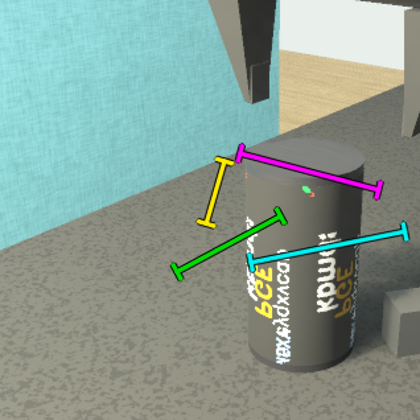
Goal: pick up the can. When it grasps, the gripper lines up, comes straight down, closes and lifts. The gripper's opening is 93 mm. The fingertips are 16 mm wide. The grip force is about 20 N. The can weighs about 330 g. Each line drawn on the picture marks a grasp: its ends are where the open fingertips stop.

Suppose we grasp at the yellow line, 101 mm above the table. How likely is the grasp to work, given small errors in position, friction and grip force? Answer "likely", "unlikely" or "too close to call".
unlikely
